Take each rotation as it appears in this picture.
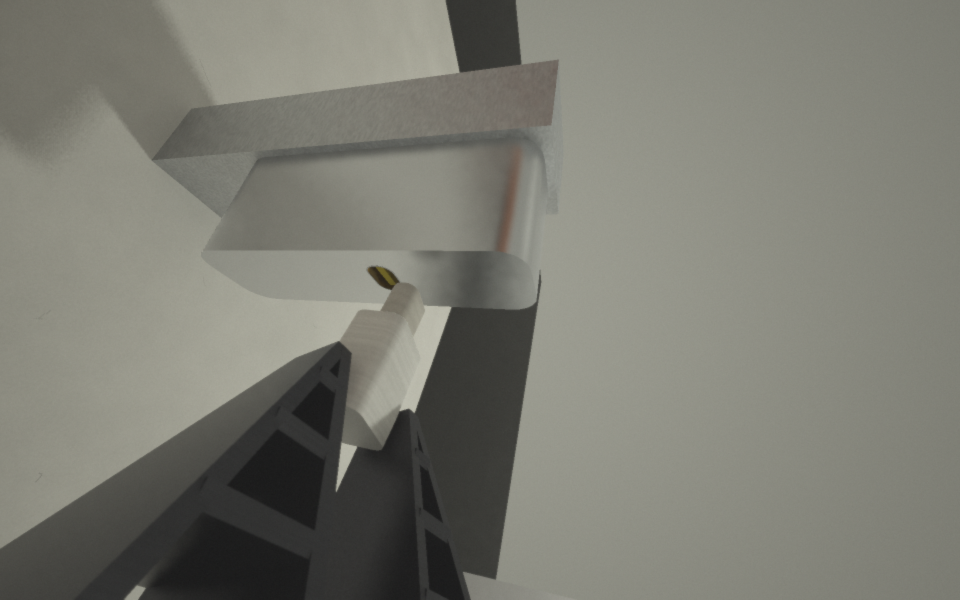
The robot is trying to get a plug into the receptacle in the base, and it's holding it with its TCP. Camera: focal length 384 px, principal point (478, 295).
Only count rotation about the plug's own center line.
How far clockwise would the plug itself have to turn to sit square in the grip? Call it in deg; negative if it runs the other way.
-21
